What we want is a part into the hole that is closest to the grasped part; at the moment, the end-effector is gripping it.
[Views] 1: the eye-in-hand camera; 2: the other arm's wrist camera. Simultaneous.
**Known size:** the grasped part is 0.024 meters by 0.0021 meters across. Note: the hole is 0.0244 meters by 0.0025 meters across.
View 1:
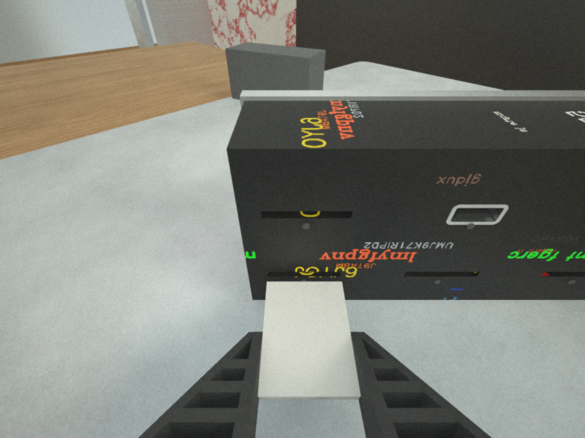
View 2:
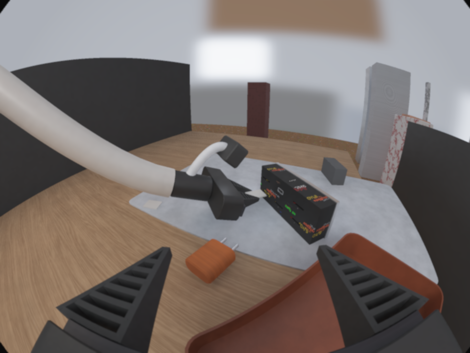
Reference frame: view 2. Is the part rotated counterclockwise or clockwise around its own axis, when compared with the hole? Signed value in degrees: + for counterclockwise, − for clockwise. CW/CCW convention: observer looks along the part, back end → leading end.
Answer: 0
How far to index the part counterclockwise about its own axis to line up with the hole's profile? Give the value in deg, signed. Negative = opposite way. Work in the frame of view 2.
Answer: 0
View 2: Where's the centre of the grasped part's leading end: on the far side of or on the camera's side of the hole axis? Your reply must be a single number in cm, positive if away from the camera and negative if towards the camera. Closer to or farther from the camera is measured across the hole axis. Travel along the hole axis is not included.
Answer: 0.00
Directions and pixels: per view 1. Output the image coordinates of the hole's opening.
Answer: [303, 274]
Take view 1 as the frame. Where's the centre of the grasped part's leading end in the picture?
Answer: [304, 283]
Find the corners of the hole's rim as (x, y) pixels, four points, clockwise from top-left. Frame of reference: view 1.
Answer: [266, 271], [340, 271], [340, 276], [267, 276]
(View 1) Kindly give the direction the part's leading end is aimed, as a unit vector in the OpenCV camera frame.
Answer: [0.00, -0.66, 0.75]
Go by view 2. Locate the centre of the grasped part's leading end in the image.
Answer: [263, 192]
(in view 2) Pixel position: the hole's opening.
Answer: [265, 192]
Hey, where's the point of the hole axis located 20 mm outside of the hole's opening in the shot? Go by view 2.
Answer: [255, 194]
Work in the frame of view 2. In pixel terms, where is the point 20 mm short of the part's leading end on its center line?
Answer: [253, 194]
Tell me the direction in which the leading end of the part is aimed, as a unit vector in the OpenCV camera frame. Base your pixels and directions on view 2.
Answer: [0.93, -0.15, 0.34]
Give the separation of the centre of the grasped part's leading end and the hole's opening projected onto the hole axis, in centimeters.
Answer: 0.34 cm
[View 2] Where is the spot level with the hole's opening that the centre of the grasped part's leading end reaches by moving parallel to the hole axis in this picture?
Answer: [265, 192]
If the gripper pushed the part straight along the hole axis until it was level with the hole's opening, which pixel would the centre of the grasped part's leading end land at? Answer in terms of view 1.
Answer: [303, 274]
